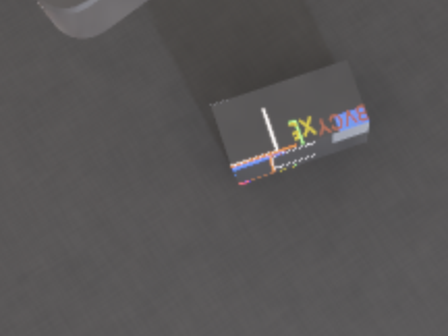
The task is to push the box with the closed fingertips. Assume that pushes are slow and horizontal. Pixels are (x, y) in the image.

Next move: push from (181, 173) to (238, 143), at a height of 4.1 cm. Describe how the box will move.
It slides along with almost no turn.
